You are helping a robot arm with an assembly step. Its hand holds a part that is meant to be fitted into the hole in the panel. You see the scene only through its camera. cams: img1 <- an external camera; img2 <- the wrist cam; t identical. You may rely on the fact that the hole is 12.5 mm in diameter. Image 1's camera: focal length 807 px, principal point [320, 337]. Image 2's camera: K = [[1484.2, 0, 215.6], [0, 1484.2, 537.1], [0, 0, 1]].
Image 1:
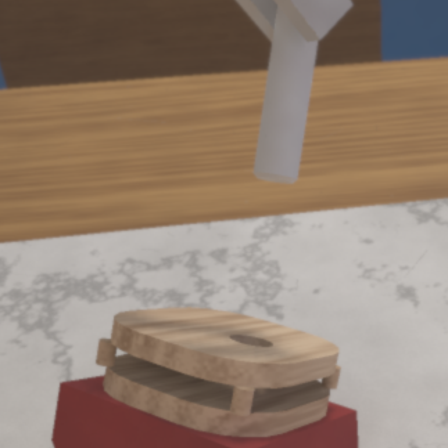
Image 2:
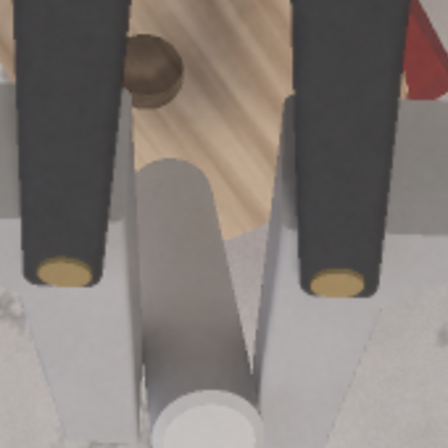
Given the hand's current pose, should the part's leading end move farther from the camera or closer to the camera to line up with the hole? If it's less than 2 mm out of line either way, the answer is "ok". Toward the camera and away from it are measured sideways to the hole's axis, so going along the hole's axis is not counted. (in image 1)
closer
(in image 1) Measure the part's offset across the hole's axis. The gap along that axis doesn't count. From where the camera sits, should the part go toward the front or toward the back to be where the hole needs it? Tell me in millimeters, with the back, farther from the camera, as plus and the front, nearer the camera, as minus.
-4.7 mm
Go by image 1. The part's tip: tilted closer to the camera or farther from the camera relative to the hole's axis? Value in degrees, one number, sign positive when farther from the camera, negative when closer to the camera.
-6
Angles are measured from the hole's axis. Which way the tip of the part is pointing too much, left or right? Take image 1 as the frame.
It points too much to the right.
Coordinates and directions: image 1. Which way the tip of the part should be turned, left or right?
It should be turned to the left.
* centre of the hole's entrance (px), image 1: [251, 340]
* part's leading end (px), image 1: [274, 180]
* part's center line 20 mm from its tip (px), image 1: [285, 107]
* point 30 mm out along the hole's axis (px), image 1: [271, 234]
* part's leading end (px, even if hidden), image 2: [168, 196]
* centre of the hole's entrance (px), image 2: [145, 72]
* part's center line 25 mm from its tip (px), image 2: [183, 285]
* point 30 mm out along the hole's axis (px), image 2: [136, 150]
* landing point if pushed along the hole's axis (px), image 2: [177, 73]
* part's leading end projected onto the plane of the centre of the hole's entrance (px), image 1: [245, 336]
